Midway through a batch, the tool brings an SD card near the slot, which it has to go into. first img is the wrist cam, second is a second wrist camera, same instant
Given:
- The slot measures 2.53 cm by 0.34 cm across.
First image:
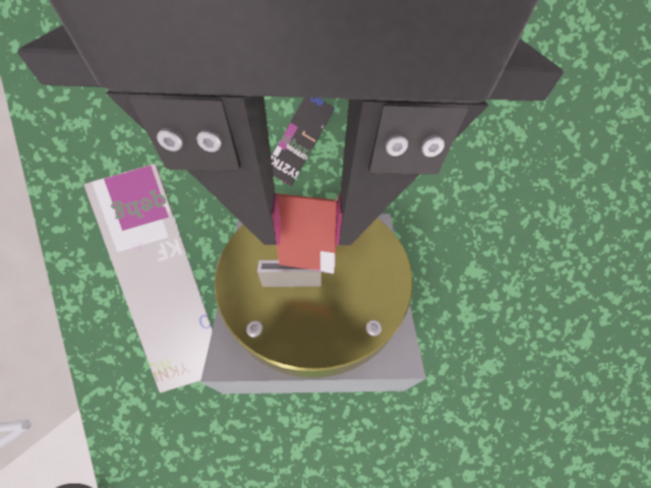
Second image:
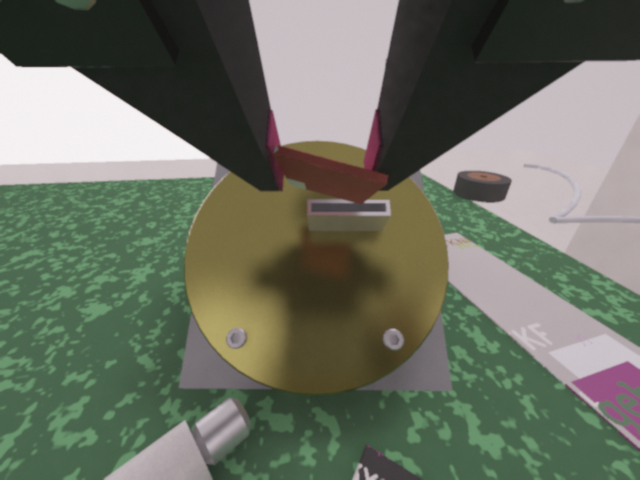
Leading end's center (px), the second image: (326, 191)
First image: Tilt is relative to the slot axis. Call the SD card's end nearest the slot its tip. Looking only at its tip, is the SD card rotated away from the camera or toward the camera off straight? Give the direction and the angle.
Toward the camera, 20°
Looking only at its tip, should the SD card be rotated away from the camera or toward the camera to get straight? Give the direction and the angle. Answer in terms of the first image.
Away from the camera, 20°
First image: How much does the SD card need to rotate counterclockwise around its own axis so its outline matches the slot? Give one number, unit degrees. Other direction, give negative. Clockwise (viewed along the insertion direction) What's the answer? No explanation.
15
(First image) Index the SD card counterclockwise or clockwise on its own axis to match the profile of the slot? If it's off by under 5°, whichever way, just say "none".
Counterclockwise
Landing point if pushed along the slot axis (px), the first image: (306, 272)
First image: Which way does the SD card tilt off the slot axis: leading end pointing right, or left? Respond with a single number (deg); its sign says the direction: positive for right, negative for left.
-2
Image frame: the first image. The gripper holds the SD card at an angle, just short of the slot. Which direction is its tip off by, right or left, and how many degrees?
Left, 2 degrees
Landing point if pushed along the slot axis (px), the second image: (326, 198)
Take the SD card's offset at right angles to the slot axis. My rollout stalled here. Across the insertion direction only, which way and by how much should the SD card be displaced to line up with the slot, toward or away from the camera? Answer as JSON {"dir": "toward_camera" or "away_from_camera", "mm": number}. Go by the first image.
{"dir": "away_from_camera", "mm": 4.3}
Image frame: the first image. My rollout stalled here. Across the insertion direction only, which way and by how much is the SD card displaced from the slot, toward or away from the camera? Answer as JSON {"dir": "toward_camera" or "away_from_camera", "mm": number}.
{"dir": "toward_camera", "mm": 4.3}
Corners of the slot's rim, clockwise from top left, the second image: (311, 202), (385, 203), (386, 212), (310, 211)
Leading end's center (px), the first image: (306, 267)
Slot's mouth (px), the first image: (289, 266)
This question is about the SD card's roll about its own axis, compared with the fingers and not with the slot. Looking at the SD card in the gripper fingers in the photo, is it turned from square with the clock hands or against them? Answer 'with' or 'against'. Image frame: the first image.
with
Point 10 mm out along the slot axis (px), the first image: (288, 253)
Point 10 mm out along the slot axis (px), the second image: (351, 192)
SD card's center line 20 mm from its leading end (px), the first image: (305, 226)
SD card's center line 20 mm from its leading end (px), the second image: (328, 177)
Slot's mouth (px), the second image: (348, 207)
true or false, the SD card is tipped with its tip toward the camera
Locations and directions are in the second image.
false
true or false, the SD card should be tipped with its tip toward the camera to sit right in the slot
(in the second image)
true
